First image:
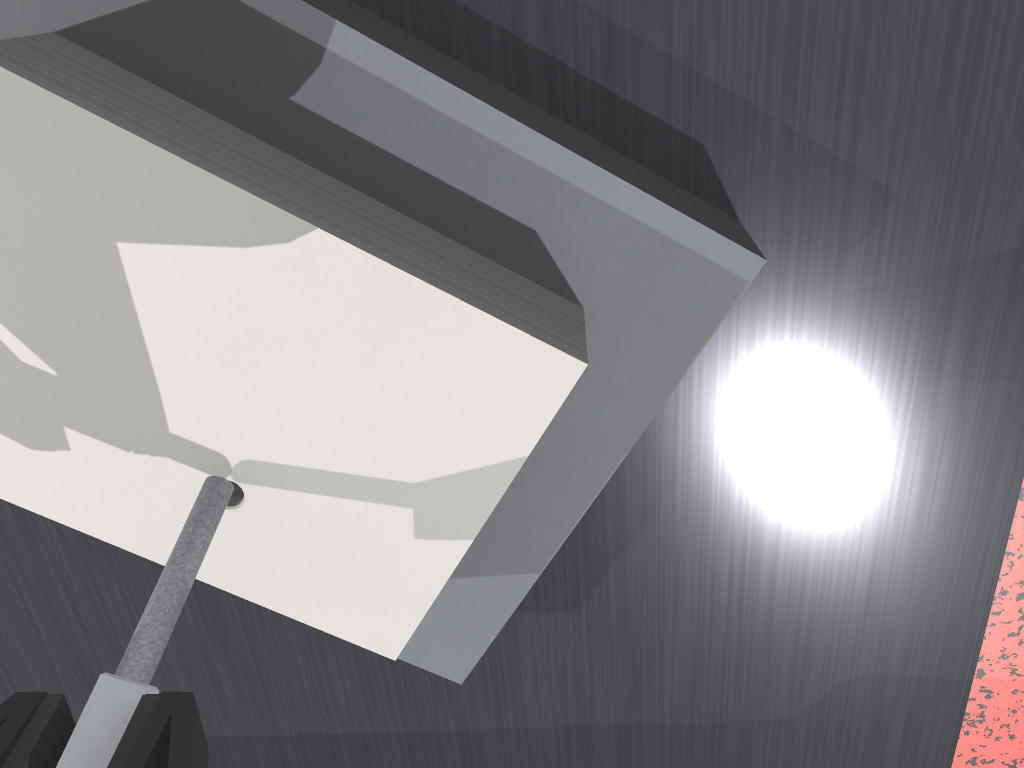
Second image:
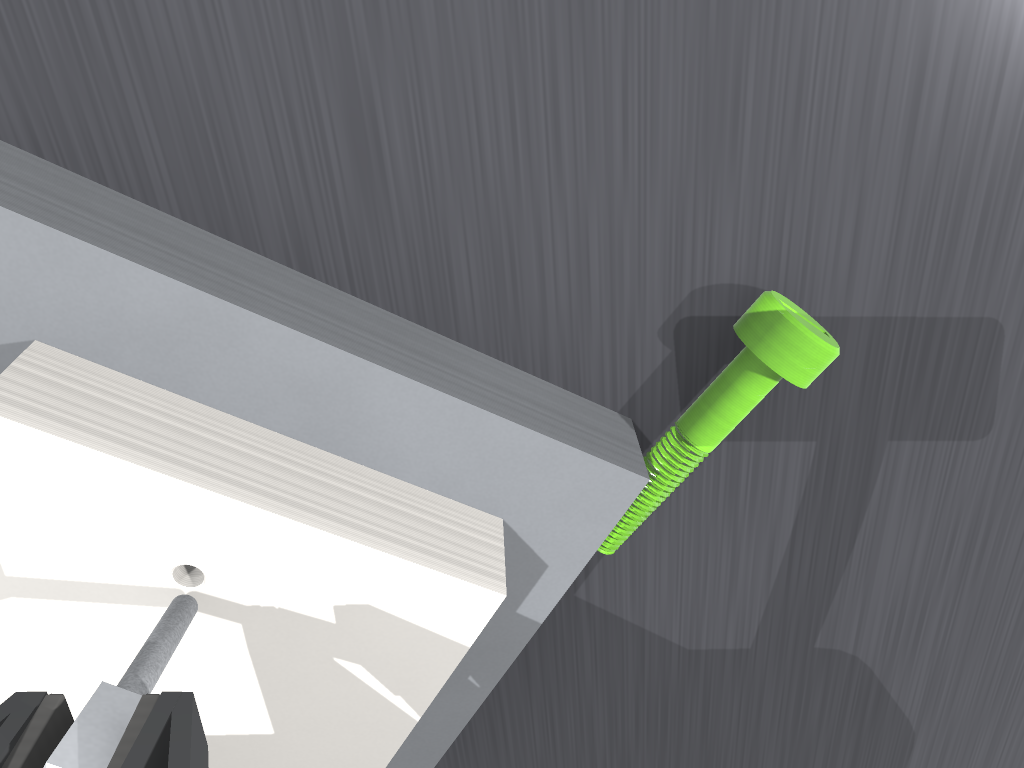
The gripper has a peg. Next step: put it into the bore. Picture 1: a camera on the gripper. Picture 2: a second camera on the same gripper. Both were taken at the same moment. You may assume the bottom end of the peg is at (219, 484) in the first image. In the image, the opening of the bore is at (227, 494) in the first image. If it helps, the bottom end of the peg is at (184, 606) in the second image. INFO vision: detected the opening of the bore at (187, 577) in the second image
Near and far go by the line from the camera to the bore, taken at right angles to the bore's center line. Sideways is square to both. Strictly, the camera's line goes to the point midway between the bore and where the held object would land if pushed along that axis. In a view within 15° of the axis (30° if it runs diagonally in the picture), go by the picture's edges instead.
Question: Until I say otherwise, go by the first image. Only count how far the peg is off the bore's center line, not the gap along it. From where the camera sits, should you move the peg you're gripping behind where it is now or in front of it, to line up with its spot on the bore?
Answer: Behind

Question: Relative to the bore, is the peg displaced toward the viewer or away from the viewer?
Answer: Toward the viewer

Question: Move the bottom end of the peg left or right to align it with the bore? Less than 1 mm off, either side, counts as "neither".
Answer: right

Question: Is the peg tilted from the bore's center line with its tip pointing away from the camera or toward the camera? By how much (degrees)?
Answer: toward, 19.8°
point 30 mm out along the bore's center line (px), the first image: (144, 629)
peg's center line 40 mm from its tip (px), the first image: (102, 746)
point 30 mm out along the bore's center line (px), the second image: (124, 727)
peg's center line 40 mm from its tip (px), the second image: (99, 746)
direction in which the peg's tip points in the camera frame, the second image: [-0.13, -0.16, 0.98]
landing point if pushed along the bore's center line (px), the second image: (189, 594)
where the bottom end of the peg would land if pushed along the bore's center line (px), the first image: (226, 474)

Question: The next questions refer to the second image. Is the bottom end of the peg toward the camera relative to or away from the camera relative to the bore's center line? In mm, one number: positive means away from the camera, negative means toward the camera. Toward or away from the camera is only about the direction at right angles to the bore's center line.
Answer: 3.9

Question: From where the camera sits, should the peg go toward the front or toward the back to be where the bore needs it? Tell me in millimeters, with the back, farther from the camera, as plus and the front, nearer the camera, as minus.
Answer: -3.9 mm
